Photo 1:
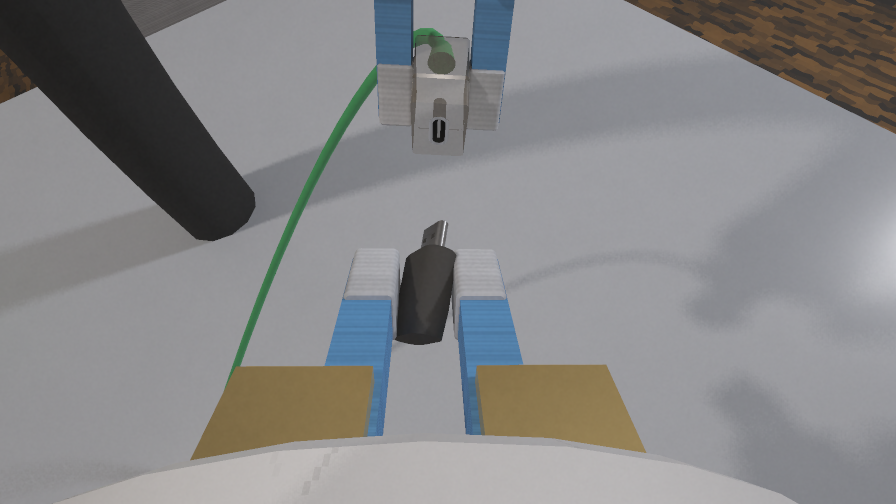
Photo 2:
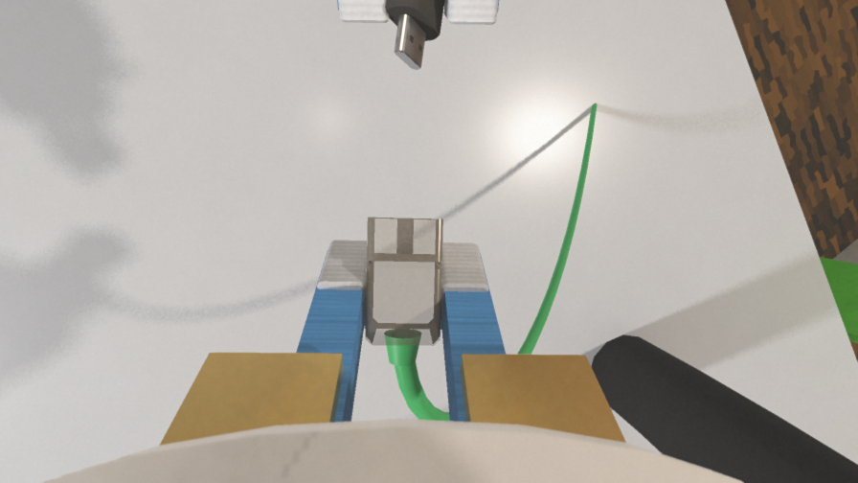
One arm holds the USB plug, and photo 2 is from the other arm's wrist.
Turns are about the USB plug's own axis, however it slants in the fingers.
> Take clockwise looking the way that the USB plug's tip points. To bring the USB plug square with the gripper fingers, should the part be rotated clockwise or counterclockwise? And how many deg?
counterclockwise, 29°
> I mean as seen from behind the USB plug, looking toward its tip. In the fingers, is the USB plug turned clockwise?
yes
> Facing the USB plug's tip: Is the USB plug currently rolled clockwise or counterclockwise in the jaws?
counterclockwise
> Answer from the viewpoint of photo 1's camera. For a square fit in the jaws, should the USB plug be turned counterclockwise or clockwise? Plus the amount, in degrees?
counterclockwise, 29°
